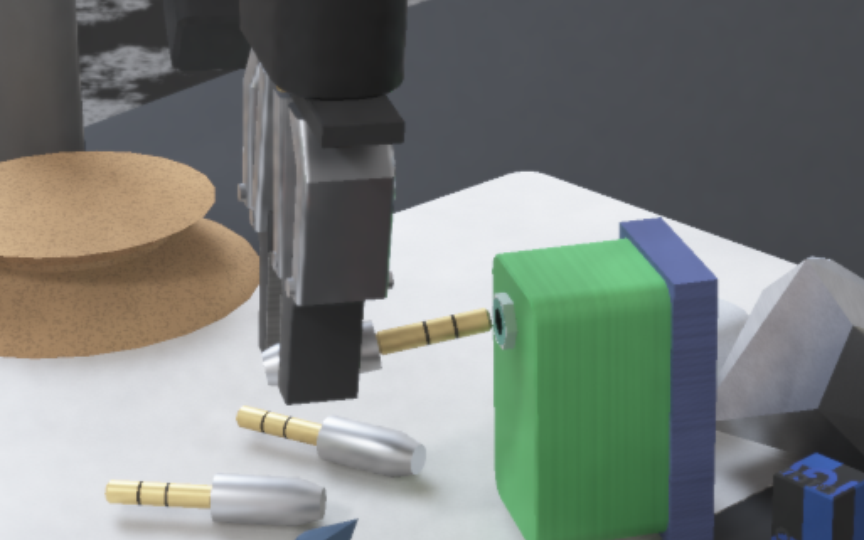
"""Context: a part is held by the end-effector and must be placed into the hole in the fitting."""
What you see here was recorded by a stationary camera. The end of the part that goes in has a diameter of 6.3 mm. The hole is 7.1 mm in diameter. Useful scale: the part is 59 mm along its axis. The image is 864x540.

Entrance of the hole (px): (498, 321)
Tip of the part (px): (490, 318)
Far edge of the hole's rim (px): (495, 322)
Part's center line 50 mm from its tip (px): (299, 361)
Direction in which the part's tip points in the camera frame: [0.97, -0.21, 0.13]
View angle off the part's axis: 84°
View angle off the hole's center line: 76°
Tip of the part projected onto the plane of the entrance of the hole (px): (498, 317)
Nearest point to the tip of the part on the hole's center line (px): (490, 322)
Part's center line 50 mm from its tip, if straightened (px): (299, 342)
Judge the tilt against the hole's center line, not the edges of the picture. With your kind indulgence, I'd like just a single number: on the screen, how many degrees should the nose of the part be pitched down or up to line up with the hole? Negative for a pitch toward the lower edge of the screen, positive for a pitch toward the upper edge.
-5°
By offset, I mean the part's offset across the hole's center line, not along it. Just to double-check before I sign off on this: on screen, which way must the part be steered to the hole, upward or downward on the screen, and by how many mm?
Downward, 1 mm
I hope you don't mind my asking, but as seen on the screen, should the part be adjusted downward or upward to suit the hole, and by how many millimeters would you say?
Downward, 1 mm
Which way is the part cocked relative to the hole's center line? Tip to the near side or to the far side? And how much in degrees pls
Near side, 8°
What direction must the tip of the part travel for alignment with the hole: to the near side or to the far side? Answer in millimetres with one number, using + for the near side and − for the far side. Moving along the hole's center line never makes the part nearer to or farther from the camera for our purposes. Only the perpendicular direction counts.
0
